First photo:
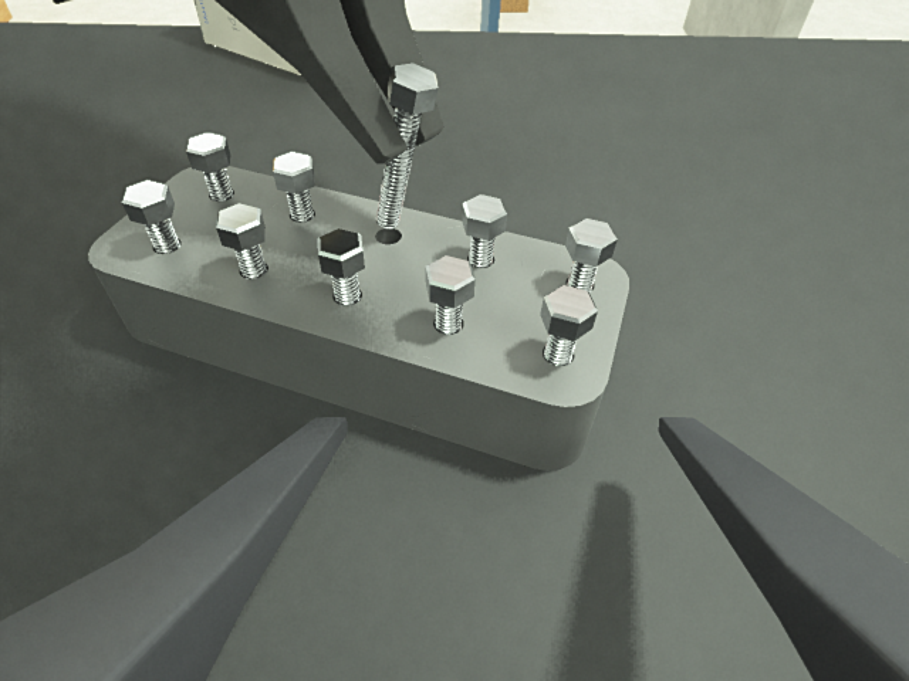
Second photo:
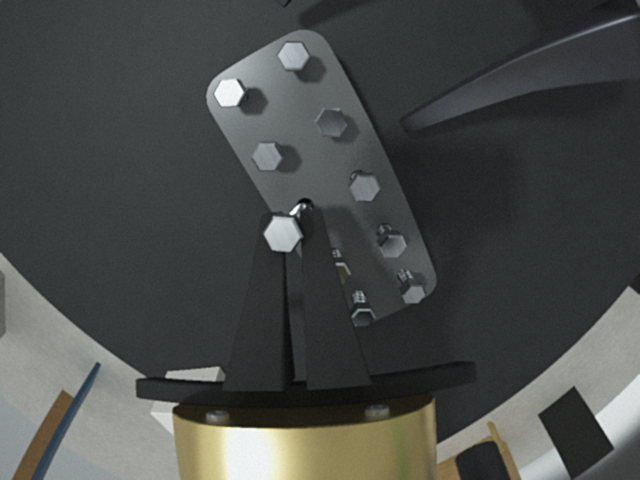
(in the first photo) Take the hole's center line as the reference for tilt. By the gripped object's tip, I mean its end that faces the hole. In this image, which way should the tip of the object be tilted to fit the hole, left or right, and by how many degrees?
Right, 11 degrees

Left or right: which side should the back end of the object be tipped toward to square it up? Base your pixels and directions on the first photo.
Left

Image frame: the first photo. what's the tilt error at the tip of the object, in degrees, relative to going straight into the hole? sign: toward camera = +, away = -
-4°

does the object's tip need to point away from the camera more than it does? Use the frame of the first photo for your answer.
no
